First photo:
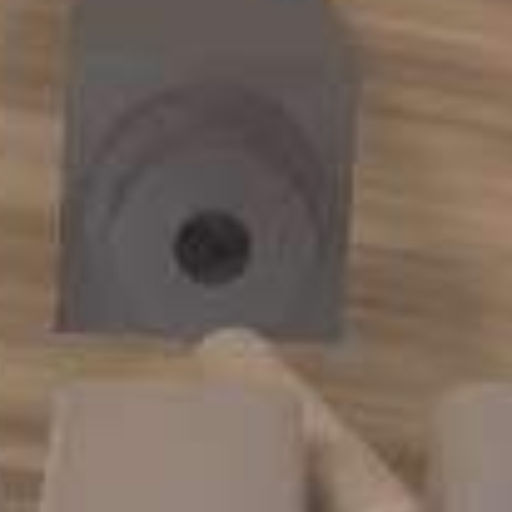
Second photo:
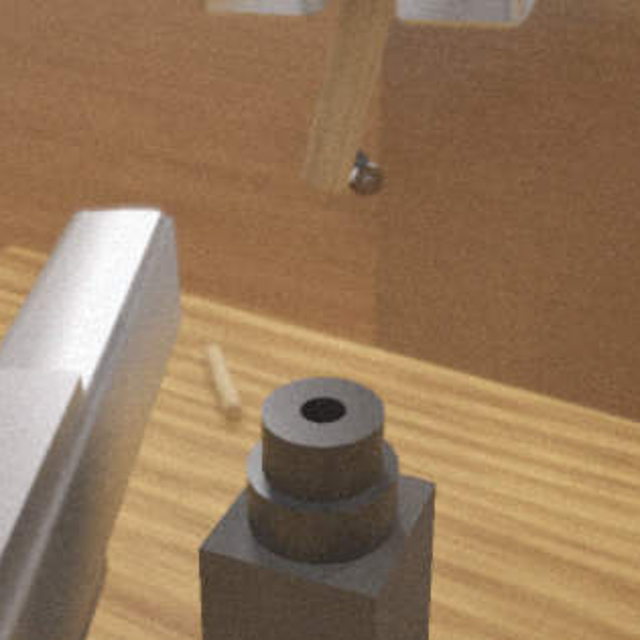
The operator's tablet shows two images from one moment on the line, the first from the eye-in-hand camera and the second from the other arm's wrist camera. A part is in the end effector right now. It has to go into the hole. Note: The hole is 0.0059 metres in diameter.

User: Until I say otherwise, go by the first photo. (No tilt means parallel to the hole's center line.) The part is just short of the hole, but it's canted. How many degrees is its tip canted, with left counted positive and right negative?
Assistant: +13°
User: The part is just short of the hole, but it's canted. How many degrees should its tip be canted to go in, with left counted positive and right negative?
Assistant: -13°
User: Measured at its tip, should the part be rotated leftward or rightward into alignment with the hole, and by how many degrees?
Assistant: Rightward, 13°
